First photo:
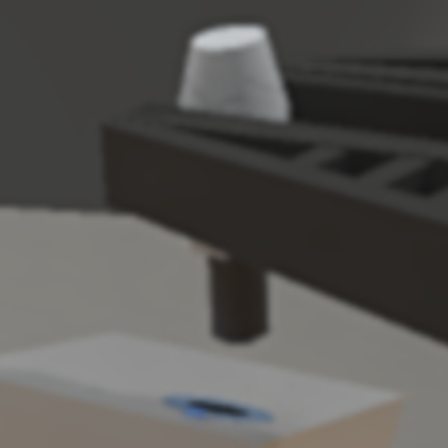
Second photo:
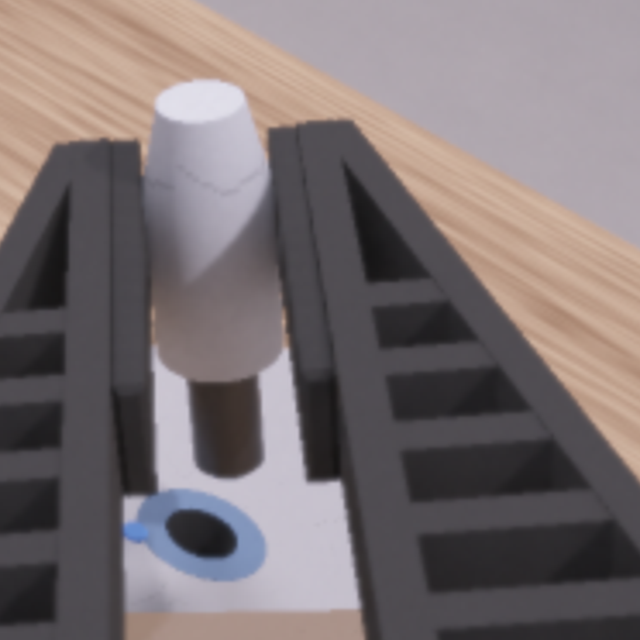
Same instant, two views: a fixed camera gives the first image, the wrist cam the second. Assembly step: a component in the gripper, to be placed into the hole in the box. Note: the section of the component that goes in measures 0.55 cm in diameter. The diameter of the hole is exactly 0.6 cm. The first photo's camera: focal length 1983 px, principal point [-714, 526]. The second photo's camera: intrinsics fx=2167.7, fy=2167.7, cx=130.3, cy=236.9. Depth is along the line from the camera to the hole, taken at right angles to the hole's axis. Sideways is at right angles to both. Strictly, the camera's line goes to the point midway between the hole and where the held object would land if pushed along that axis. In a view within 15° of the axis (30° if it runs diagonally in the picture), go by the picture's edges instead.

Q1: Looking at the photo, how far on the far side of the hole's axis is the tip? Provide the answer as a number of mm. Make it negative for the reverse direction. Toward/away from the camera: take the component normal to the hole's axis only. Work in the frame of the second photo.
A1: -1
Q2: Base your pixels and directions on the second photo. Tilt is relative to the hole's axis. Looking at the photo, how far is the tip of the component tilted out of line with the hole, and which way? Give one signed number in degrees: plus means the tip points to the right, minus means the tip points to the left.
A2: 20°
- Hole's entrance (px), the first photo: [217, 409]
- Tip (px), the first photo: [240, 338]
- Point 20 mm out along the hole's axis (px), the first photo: [264, 216]
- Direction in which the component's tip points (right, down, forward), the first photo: [0.24, 0.87, 0.43]
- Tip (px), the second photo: [229, 465]
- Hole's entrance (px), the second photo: [201, 534]
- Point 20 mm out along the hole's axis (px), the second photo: [279, 331]
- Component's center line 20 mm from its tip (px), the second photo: [211, 241]
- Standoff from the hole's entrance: 8 mm
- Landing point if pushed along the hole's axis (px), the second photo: [201, 539]
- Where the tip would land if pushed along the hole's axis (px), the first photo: [223, 410]
